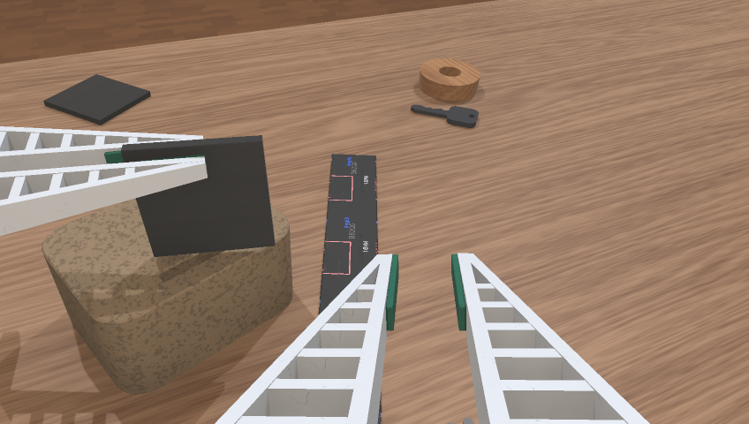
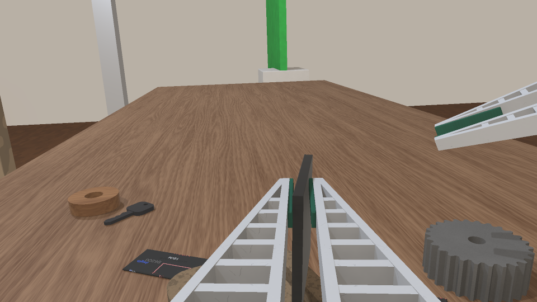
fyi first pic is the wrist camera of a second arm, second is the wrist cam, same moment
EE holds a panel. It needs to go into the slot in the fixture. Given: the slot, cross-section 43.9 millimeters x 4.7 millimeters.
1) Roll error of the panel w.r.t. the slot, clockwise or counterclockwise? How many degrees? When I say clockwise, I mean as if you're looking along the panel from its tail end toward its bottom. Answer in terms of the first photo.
clockwise, 35°

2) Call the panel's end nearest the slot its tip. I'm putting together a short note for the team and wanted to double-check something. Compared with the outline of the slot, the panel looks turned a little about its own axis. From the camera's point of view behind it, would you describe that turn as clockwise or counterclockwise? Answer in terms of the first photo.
Clockwise

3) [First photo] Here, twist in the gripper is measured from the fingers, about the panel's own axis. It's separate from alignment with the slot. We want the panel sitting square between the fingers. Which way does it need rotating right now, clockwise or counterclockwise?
It needs rotating counterclockwise, by 6°.

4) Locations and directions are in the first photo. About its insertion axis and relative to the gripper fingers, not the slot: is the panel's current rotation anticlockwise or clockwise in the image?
clockwise

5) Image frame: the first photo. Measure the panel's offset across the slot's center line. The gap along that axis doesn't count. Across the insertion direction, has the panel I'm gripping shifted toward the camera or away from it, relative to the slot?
It has shifted toward the camera.

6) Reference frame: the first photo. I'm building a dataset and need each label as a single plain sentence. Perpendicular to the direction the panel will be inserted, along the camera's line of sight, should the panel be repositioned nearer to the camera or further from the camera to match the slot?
It should be repositioned further from the camera.

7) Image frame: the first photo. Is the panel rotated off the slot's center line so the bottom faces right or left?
right
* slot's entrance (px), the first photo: [215, 248]
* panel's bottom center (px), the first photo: [215, 248]
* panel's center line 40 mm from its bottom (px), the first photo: [196, 158]
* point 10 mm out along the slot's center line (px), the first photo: [212, 228]
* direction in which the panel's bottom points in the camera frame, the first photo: [-0.02, 0.76, 0.66]
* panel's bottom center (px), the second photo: [302, 277]
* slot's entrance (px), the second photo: [296, 282]
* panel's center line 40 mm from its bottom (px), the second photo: [303, 187]
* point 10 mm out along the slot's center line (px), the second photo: [296, 261]
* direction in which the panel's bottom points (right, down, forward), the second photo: [0.01, 0.95, 0.30]
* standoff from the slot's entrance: 2.4 mm
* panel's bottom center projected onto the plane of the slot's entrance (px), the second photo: [302, 282]
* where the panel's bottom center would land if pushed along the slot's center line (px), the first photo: [216, 253]
